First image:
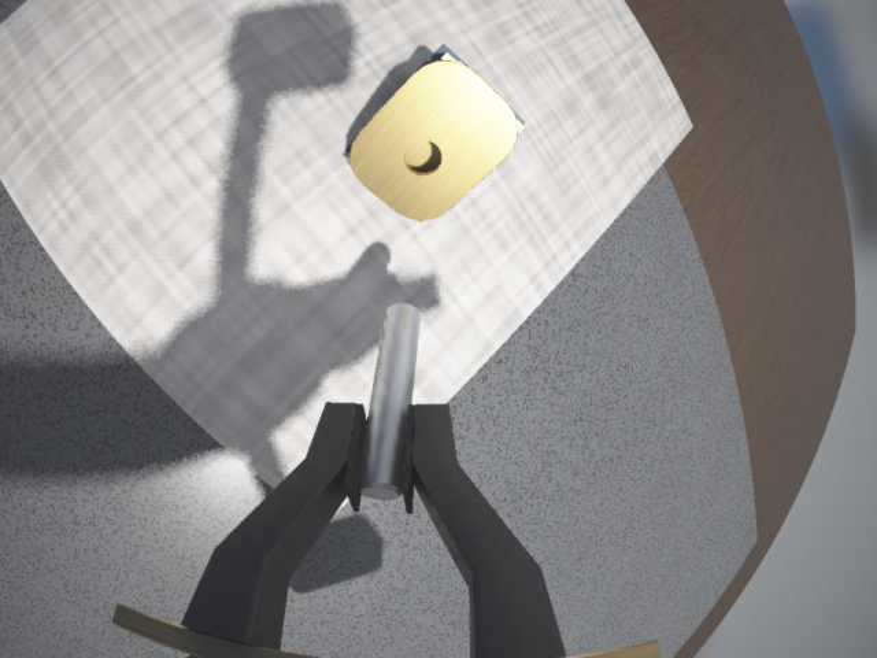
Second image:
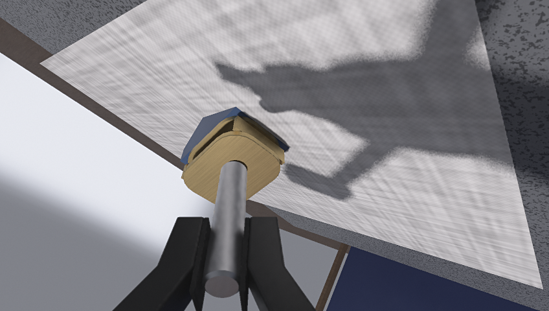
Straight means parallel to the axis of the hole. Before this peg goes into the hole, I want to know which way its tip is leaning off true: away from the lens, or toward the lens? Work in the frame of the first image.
Toward the lens

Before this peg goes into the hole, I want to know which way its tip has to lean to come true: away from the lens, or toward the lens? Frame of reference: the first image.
Away from the lens

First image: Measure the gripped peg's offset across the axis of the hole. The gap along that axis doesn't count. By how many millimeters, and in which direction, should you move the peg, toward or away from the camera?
42 mm toward the camera

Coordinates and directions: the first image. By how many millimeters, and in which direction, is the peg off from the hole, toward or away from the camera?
42 mm away from the camera

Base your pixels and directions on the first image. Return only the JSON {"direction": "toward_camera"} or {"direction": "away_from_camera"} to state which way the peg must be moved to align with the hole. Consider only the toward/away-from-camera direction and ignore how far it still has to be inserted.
{"direction": "toward_camera"}
